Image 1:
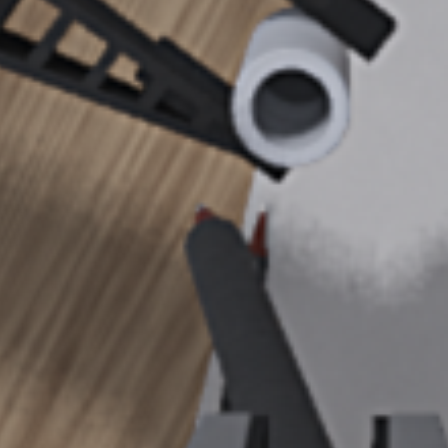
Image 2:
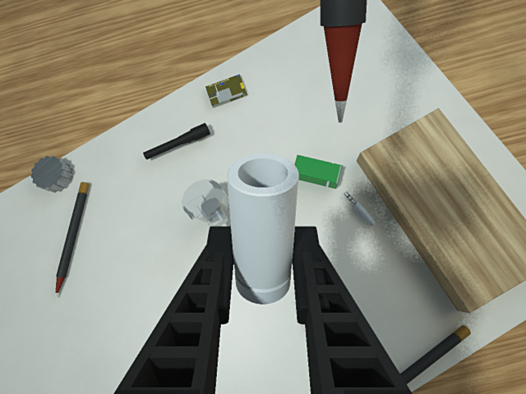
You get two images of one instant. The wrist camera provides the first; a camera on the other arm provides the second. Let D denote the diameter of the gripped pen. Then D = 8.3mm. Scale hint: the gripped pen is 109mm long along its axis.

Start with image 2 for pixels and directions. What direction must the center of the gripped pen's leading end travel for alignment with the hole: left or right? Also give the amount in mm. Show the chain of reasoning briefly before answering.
Leading end at (340, 122), hole at (262, 172)
Gap along the axis ≈ 15.7 mm
Pushed straight in, it lands at (331, 181)
Its miss has a component of 69.0 px right
Scale that way ≈ 4.11 px/mm
Offset = 69.0 / 4.11 = 16.8 mm
=> Left, 16.8 mm

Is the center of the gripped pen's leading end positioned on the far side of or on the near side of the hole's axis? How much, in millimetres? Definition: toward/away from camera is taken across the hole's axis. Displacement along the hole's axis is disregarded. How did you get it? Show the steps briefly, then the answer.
Leading end at (340, 122), hole at (262, 172)
Gap along the axis ≈ 15.7 mm
Pushed straight in, it lands at (331, 181)
Its miss has a component of 4.3 px to the near side
Scale that way ≈ 2.42 px/mm
Offset = 4.3 / 2.42 = 1.8 mm
=> Near side, 1.8 mm

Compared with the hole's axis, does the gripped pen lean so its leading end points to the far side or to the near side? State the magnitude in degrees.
Near side, 9 degrees
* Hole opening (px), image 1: (291, 109)
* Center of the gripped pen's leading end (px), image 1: (200, 206)
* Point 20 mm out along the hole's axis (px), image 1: (287, 138)
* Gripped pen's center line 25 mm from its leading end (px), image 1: (220, 260)
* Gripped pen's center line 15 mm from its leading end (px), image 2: (342, 46)
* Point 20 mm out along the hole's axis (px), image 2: (262, 95)
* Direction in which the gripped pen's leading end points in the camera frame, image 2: [0.09, 0.86, 0.50]
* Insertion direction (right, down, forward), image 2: [0.00, 0.77, 0.64]
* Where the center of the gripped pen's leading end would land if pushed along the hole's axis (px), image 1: (208, 179)

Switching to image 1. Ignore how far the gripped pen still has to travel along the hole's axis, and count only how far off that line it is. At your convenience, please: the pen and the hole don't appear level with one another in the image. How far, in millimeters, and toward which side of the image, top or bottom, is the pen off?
Toward the bottom, 10.7 mm

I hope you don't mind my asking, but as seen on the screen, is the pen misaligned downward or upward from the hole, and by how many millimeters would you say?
Downward, 10.7 mm
